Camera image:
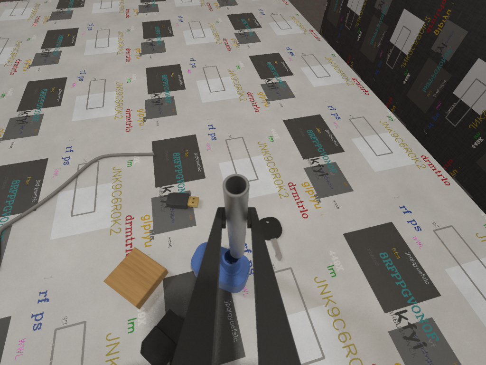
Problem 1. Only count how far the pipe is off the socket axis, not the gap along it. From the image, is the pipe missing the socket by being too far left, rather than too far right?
No

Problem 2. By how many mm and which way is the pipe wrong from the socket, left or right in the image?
5.0 mm right

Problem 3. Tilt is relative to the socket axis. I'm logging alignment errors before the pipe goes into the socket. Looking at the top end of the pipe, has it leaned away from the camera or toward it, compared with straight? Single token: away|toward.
toward

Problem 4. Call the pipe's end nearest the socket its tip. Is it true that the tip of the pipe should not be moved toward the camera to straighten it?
No

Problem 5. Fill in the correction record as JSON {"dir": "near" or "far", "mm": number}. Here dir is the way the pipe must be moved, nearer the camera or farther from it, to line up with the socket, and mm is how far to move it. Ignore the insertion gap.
{"dir": "near", "mm": 2.4}
